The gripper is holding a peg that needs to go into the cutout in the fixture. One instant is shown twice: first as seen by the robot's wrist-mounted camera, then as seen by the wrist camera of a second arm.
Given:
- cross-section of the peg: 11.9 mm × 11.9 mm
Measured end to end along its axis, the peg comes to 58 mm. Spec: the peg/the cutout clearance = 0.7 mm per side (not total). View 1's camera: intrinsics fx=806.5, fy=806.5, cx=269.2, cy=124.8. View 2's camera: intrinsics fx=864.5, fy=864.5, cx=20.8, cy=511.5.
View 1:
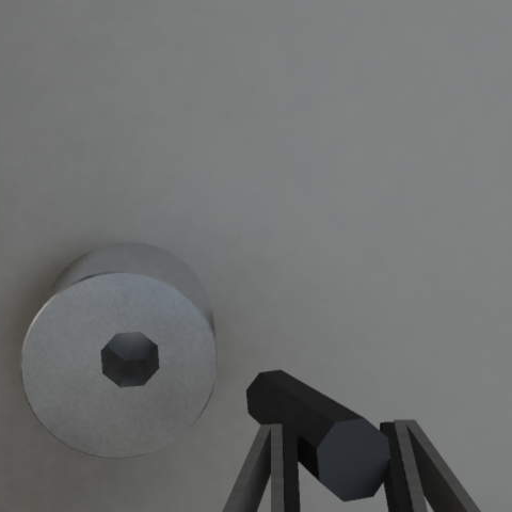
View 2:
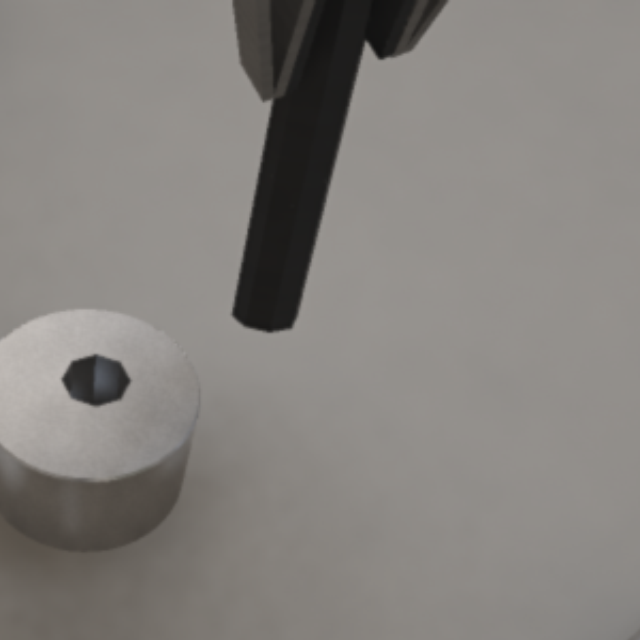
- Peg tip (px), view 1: [272, 398]
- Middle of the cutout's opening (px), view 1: [130, 359]
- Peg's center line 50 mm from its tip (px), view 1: [339, 448]
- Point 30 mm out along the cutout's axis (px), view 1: [120, 418]
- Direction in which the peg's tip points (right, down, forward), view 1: [-0.22, 0.16, 0.96]
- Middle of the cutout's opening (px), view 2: [96, 379]
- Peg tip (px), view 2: [264, 316]
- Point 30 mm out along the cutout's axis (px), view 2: [104, 267]
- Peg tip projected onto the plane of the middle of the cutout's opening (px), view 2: [251, 361]
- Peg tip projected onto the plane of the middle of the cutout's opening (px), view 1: [266, 374]

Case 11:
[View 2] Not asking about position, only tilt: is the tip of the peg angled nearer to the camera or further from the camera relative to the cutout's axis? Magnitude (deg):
Nearer, 16°

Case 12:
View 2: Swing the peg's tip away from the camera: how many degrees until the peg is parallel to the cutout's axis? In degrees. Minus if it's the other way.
16

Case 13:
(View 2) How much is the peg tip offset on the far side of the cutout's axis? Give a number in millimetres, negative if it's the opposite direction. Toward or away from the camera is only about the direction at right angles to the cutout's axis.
11.6

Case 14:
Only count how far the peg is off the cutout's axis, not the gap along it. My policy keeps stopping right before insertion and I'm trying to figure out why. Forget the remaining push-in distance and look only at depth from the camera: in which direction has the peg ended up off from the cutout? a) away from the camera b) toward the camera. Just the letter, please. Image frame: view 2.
a

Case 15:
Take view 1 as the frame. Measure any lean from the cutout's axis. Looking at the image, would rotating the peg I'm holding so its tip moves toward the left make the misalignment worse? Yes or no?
Yes
